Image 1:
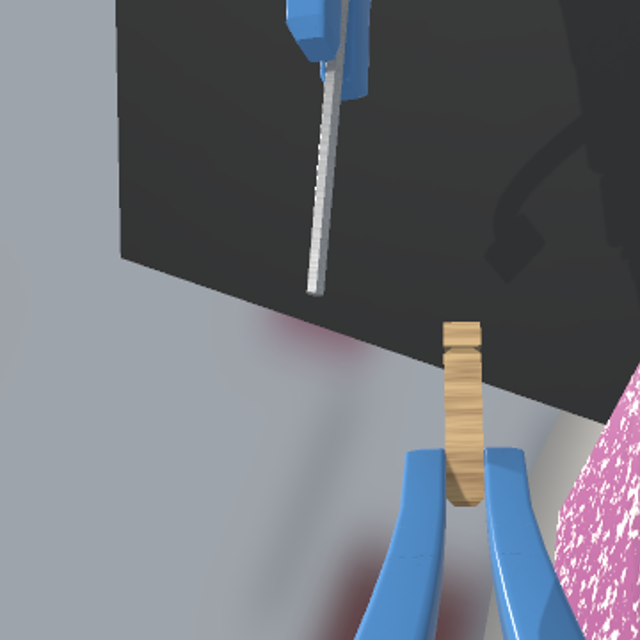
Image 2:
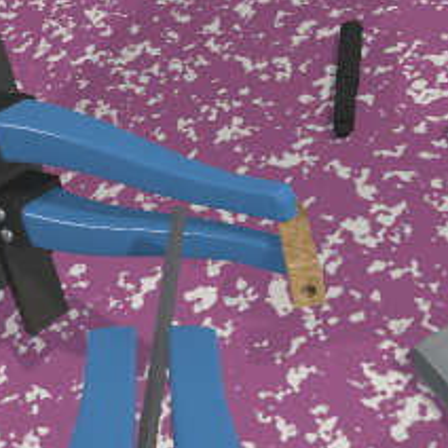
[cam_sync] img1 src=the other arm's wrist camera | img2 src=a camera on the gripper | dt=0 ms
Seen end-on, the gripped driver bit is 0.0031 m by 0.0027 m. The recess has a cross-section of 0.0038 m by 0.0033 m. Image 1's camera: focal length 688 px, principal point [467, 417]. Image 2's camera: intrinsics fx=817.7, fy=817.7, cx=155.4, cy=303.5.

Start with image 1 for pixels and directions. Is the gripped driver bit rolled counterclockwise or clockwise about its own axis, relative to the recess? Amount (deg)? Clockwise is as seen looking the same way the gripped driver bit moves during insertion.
Unclear from this view: somewhere between 25 degrees clockwise and 8 degrees counterclockwise. I'd look again from closer, or from another side.

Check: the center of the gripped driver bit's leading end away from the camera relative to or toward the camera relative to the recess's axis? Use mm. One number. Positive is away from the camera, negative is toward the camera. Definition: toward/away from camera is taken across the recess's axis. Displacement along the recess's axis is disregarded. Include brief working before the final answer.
Image 1: tip at [315, 294], recess at [461, 326]
Image 2: tip at [179, 210], recess at [308, 292]
Let g be the gap along the axis, d the offset away from image 1's camera, and s the offset to the right in image 1
s ≈ -26.9 mm
In image 1 it looks 5.8 mm out along the axis: 0.97 g - 0.23 d - 0.02 s = 5.8
In image 2 it looks -21.1 mm across the axis (right is positive): 1.0 d + 0.01 s = -21.1
Solving: g = 0.5 mm, d = -20.8 mm
=> -20.8

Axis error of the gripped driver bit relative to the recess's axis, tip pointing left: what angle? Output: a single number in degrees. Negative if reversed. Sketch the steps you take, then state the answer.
Tip at [315, 294]
30 mm back along its center line: [330, 118]
If it were straight, that would be at [315, 126]
The difference has a component of 17.3 px right
At about 5.92 px/mm, that's 17.3 / 5.92 = 2.9 mm
Its back end leans asin(2.9 / 30) = 6° that way, so its tip points left
=> 6

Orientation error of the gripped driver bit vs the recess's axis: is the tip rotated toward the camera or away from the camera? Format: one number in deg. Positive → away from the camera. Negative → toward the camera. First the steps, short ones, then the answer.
Tip at [315, 294]
30 mm back along its center line: [330, 118]
If it were straight, that would be at [315, 126]
The difference has a component of 10.7 px toward the camera
At about 3.16 px/mm, that's 10.7 / 3.16 = 3.4 mm
Its back end leans asin(3.4 / 30) = 7° that way, so its tip points away from the camera
=> 7
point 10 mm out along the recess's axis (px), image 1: [460, 278]
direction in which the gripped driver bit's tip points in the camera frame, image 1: [-0.09, 1.00, 0.00]
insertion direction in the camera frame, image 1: [0.02, 0.99, -0.11]
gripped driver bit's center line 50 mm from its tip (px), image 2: [153, 394]
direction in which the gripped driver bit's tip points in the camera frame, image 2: [0.10, -0.66, 0.75]
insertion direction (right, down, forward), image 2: [0.02, -0.56, 0.83]
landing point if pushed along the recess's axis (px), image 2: [179, 210]
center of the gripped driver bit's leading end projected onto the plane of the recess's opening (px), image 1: [315, 296]

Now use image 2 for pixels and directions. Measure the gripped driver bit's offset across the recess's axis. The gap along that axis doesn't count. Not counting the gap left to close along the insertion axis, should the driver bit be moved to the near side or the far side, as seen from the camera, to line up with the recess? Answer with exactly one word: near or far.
far
